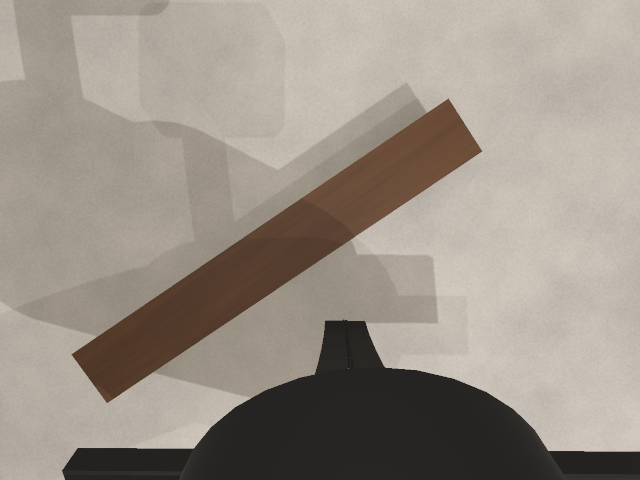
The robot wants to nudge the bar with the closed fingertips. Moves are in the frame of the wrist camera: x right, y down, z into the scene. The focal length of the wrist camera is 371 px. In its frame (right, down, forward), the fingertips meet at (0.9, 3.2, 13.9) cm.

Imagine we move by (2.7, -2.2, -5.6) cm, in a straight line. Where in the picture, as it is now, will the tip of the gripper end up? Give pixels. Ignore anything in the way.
(482, 287)

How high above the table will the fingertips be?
5.9 cm

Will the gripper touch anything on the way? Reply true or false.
false
